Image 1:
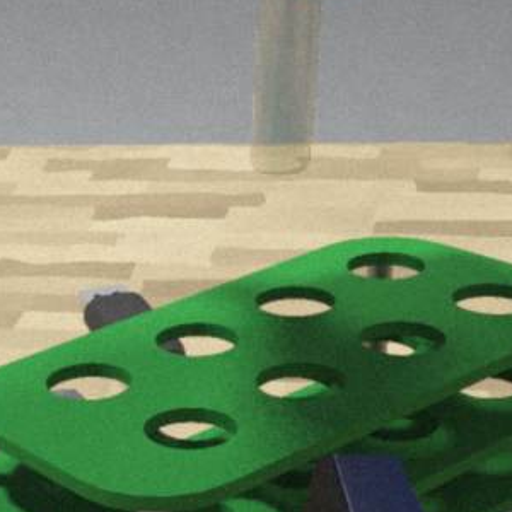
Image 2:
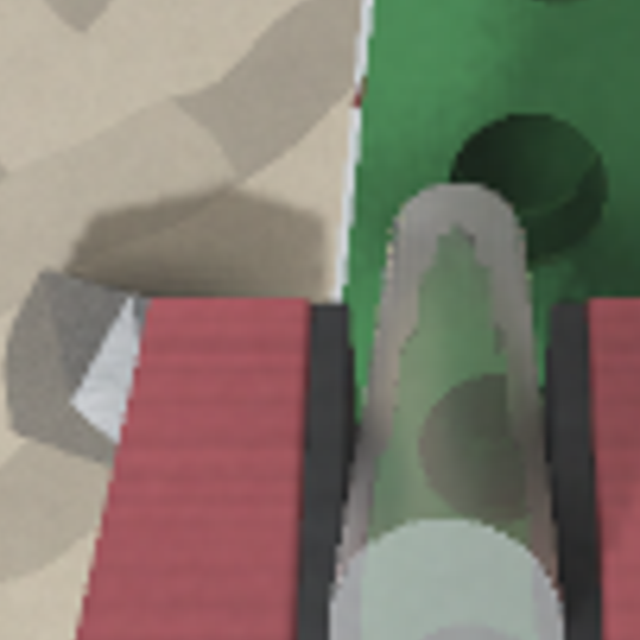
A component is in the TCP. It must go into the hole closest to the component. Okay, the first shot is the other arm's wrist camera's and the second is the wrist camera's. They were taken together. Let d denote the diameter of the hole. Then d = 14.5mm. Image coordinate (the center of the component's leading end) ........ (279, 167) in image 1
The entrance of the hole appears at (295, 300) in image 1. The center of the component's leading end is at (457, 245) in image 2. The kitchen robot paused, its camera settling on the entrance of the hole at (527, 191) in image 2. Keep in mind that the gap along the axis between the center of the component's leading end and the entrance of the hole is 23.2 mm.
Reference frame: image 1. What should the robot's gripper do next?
Swing the component's rear end 2 degrees towards the camera, pivoting on its tip. Shift the component 3 mm right and 6 mm towards the camera. Then guide it straight in.
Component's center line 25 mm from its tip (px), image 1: (288, 23)
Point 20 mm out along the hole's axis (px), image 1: (298, 194)
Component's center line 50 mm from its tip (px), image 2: (449, 495)
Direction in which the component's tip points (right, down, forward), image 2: [0.01, -0.11, 0.99]
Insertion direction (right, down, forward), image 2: [0.01, -0.16, 0.99]
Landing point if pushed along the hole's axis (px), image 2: (459, 165)
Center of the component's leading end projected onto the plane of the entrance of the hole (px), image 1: (276, 289)
